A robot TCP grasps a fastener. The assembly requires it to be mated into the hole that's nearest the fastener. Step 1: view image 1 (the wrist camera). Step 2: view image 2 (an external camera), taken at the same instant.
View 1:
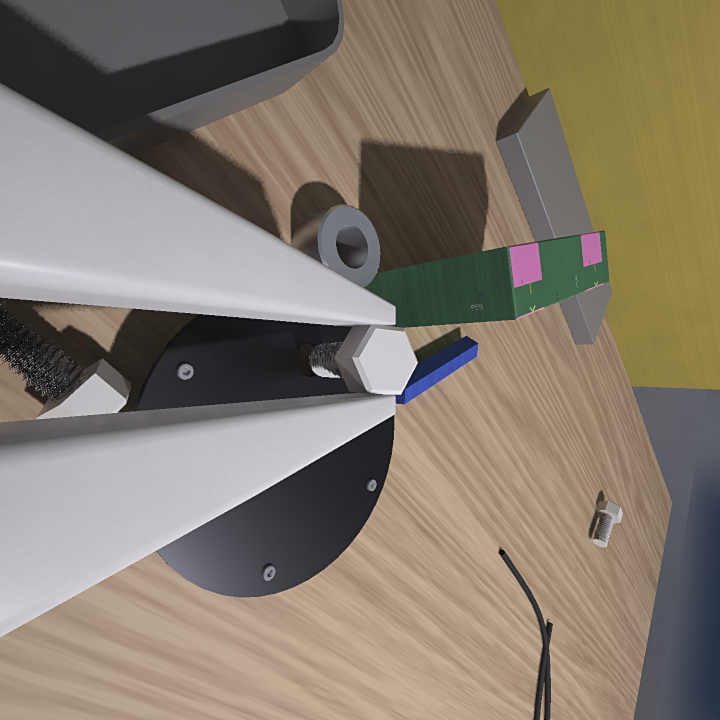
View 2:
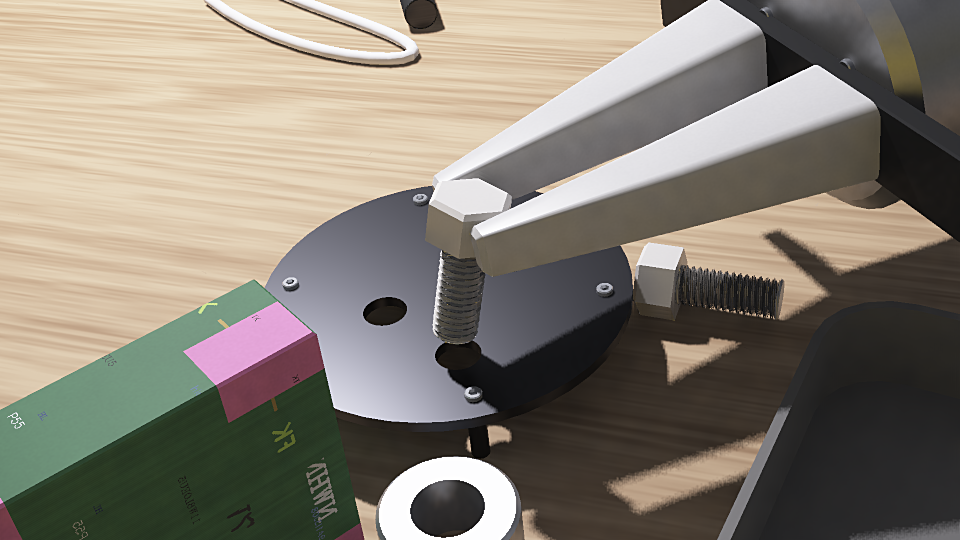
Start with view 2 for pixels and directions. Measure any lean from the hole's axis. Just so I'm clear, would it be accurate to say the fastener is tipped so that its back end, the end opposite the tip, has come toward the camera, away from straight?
No

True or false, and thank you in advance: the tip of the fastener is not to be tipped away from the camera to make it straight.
False

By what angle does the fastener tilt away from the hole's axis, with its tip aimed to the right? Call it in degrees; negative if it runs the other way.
-12

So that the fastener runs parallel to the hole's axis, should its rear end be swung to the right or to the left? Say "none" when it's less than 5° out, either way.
Left

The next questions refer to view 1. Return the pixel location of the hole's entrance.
(310, 360)

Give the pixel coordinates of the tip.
(324, 360)

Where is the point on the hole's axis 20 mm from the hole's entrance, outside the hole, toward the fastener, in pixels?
(346, 360)

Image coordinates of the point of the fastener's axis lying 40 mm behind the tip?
(387, 360)

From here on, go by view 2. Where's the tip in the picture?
(454, 331)

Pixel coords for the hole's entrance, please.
(458, 353)

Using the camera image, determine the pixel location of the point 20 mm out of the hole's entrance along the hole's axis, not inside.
(450, 295)

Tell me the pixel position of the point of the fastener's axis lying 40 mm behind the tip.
(471, 197)

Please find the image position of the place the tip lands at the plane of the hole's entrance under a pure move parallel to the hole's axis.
(457, 353)

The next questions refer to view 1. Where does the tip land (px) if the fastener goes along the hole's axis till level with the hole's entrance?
(310, 360)
